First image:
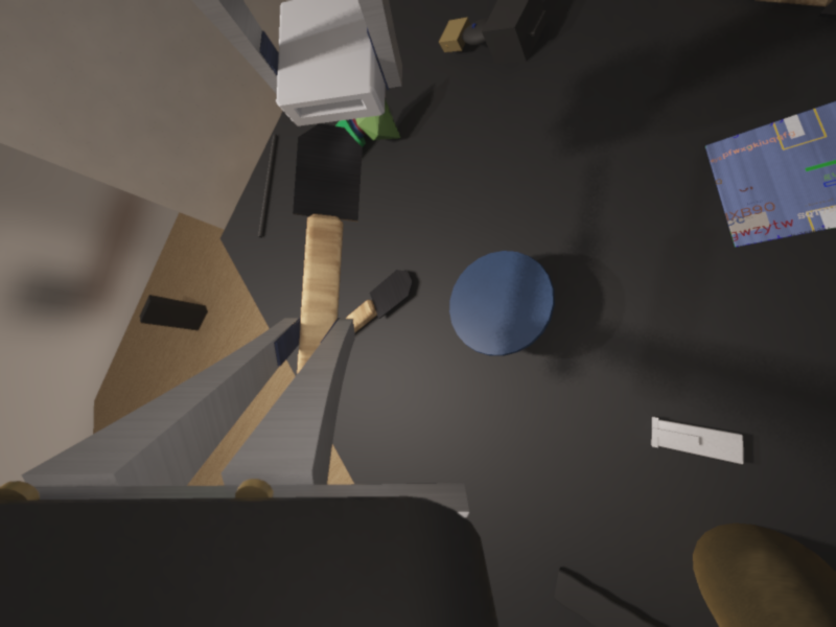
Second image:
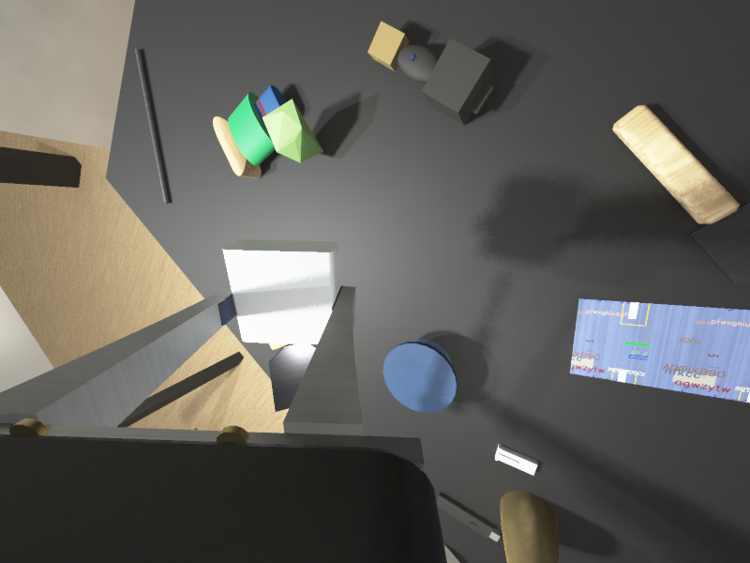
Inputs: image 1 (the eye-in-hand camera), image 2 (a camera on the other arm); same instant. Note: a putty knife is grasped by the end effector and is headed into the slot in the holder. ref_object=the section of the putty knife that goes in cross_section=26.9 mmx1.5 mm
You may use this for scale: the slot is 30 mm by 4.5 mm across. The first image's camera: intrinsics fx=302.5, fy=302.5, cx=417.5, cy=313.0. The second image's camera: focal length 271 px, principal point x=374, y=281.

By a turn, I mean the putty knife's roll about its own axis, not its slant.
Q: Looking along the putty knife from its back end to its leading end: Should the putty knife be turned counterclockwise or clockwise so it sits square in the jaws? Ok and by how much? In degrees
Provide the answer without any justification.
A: 10.6° counterclockwise
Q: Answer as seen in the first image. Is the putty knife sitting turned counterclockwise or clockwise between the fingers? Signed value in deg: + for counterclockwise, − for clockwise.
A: -10.6
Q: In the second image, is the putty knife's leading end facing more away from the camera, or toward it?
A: toward
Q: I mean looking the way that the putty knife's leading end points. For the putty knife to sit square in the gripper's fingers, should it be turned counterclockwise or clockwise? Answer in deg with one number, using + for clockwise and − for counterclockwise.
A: -10.6
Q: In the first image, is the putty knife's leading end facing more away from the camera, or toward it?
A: away
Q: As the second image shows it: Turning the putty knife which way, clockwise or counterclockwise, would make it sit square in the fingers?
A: clockwise
